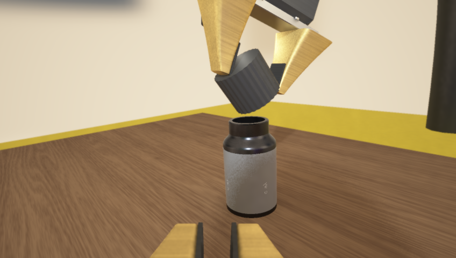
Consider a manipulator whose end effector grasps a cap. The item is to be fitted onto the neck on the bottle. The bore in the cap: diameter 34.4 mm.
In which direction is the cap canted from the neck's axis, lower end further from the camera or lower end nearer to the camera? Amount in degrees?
Further, 20°
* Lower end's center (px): (257, 97)
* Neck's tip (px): (248, 119)
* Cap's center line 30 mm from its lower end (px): (236, 66)
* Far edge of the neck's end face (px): (248, 116)
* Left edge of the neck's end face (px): (229, 120)
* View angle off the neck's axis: 78°
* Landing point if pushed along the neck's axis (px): (258, 122)
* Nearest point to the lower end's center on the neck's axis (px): (247, 96)
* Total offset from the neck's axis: 13.5 mm
